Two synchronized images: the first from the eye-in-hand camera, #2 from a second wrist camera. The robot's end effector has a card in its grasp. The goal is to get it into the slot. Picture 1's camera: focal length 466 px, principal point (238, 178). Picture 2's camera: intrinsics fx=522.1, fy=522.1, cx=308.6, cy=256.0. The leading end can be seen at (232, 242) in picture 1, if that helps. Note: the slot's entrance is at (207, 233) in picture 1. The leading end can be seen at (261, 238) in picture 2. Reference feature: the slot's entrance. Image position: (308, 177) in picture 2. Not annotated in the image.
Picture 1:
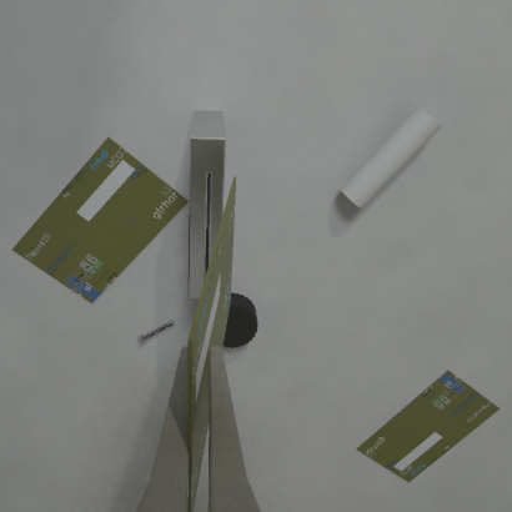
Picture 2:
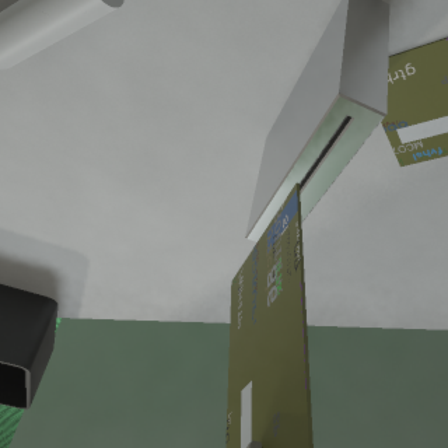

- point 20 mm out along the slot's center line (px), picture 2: (301, 228)
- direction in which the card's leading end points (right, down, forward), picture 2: [-0.05, -0.84, 0.53]
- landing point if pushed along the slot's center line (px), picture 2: (271, 181)
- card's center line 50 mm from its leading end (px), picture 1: (213, 328)
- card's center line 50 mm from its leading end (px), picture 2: (261, 407)
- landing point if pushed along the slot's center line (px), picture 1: (229, 217)
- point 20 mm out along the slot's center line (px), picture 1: (207, 256)
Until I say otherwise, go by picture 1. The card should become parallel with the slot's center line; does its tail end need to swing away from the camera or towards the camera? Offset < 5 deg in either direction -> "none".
none
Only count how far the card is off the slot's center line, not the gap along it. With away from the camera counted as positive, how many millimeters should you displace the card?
7.0 mm
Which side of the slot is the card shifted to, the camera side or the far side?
The camera side, 7.0 mm.
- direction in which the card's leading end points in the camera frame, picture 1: [0.09, -0.36, 0.93]
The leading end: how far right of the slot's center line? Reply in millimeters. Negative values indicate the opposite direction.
9.8
